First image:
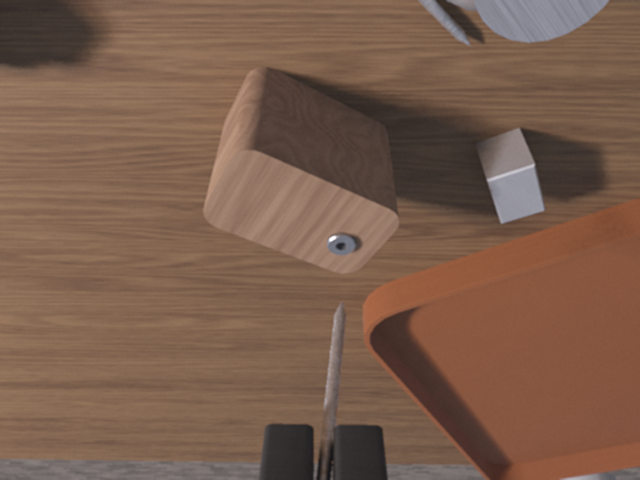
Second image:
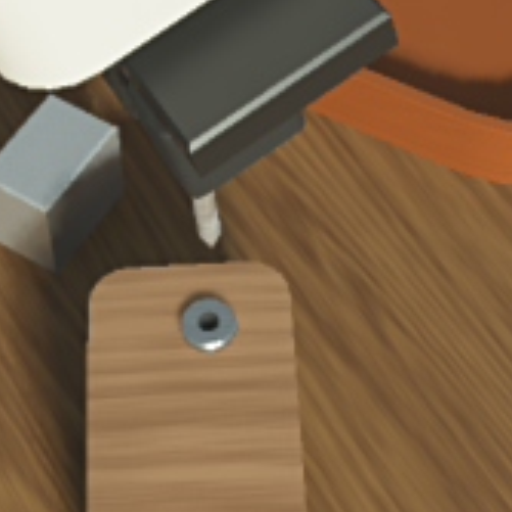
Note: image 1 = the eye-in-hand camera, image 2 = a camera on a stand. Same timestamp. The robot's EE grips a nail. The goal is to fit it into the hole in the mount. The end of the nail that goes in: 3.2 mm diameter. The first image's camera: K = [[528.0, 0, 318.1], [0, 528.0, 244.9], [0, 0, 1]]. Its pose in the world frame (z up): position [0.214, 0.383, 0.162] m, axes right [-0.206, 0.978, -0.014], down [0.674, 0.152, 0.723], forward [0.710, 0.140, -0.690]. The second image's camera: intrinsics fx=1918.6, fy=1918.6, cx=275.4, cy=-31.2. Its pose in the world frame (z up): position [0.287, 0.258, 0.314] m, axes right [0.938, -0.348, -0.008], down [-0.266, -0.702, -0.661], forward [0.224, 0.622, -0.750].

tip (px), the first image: (341, 302)
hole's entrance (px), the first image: (341, 246)
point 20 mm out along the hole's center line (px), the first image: (342, 296)
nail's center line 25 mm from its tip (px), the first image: (334, 374)
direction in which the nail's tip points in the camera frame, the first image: [0.11, -0.64, 0.76]
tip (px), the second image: (211, 245)
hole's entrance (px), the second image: (208, 321)
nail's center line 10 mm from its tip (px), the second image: (206, 215)
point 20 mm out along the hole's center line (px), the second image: (203, 252)
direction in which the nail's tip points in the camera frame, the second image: [0.05, 0.55, 0.83]
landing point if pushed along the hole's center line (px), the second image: (216, 318)
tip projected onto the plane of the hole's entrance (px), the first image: (340, 249)
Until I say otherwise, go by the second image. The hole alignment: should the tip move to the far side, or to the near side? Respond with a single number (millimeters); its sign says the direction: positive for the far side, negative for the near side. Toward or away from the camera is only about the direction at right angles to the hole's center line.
-0.5
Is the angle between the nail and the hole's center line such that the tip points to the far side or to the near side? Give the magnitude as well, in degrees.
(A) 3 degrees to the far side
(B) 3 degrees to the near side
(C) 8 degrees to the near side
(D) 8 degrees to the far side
D
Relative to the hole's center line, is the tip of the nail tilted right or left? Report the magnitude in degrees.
3 degrees right
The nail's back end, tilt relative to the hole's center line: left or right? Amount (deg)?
3 degrees left
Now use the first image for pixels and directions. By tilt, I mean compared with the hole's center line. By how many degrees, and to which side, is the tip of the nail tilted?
5° to the right
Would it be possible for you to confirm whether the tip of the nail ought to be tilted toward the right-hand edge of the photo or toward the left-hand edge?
It ought to be tilted toward the left-hand edge.
